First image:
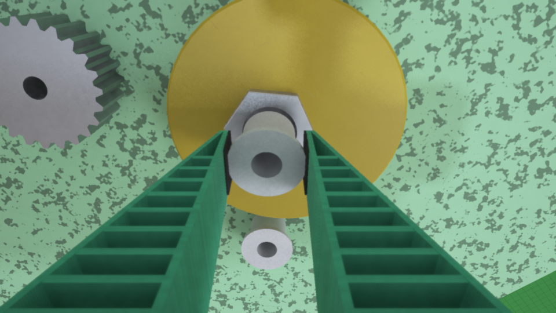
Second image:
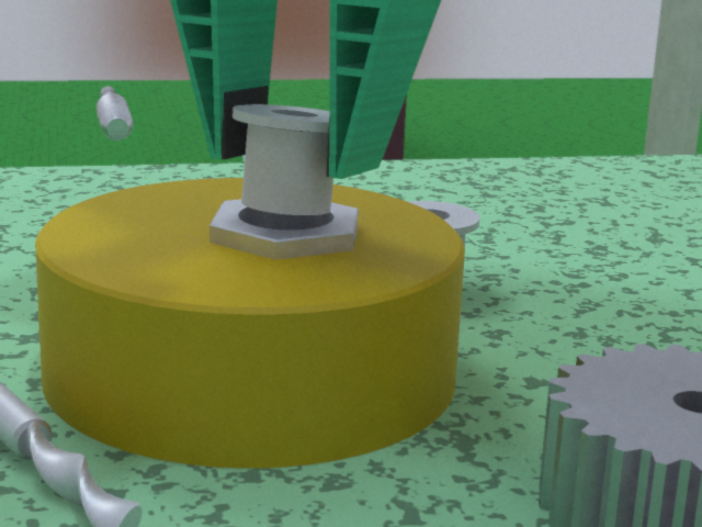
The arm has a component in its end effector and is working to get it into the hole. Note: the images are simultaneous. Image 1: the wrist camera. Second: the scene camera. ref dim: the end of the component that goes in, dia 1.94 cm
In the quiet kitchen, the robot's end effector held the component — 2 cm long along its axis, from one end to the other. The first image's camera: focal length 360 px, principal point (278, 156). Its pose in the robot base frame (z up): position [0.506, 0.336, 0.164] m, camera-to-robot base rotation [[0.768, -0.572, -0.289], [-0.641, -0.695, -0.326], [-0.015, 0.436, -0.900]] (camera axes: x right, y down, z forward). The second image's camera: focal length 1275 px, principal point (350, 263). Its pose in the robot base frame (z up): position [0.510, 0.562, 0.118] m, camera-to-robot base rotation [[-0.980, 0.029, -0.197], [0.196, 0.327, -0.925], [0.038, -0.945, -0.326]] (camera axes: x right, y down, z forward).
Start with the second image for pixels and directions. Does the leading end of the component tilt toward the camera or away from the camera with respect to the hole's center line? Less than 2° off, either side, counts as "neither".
toward
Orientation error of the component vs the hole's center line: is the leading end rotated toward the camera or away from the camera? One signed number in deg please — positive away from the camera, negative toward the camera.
-6
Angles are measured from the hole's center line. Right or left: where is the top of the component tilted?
right
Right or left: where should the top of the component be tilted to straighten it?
left
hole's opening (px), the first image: (269, 133)
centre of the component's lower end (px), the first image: (269, 134)
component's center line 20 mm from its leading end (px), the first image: (266, 165)
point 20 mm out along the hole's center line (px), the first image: (267, 156)
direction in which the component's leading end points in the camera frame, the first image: [0.02, -0.55, 0.84]
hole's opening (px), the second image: (286, 215)
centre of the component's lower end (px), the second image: (286, 206)
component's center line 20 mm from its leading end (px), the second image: (294, 113)
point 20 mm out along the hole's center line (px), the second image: (288, 125)
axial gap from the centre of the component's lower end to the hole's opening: 2.2 mm
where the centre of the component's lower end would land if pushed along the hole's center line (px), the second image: (285, 215)
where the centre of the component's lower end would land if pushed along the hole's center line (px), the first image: (269, 132)
